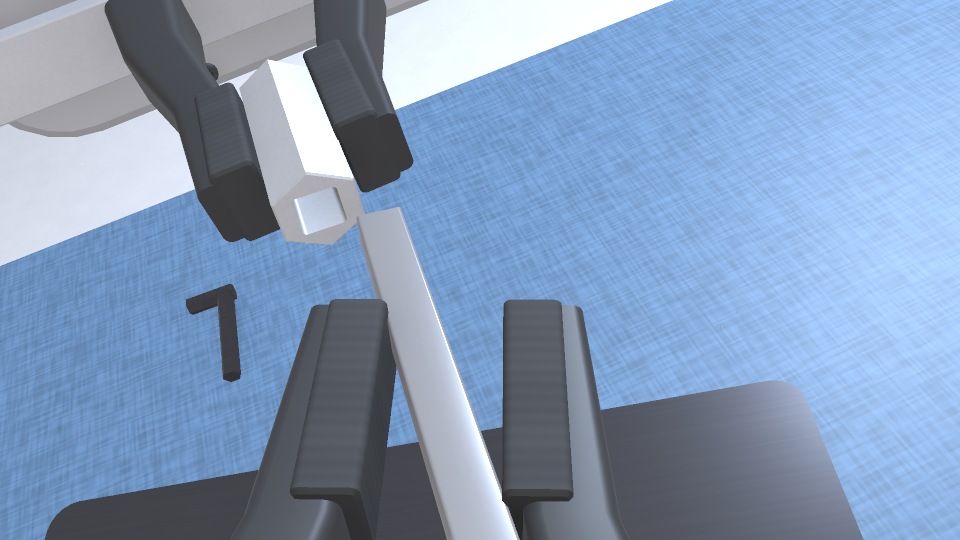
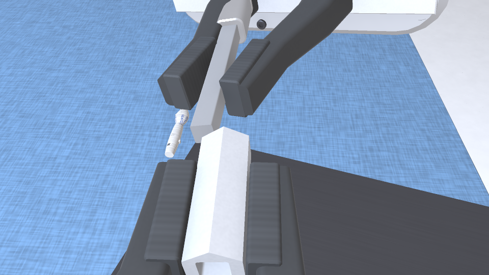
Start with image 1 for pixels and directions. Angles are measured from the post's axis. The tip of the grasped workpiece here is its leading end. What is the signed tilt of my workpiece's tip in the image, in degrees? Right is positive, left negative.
3°
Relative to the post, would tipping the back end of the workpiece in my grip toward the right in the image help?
Yes
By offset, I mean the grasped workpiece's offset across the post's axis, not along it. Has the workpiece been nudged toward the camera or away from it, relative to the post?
Toward it
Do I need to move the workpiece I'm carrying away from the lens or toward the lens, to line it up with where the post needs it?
I need to move it away from the lens.
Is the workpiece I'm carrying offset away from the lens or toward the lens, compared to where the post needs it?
It's offset toward the lens.
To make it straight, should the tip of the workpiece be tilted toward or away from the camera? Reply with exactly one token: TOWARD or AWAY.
AWAY
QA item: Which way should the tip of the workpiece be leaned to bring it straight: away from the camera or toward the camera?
The tip should be leaned 3° away from the camera.
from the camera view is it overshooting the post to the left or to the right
to the left
